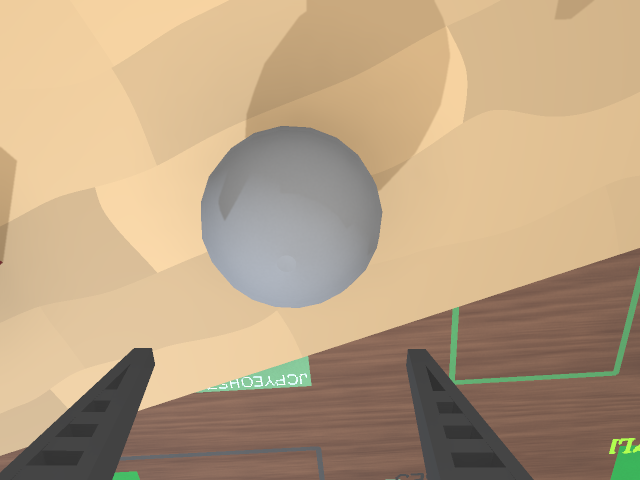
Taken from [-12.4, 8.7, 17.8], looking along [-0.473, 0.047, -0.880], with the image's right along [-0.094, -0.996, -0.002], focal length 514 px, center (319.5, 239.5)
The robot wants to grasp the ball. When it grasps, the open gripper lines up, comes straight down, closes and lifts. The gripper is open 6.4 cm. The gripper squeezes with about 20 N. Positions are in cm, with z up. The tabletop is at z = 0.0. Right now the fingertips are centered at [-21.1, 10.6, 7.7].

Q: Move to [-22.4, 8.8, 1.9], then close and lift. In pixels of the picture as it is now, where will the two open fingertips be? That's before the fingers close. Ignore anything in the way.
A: [255, 273] and [431, 273]

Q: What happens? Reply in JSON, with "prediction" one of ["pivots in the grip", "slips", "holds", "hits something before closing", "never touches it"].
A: {"prediction": "hits something before closing"}
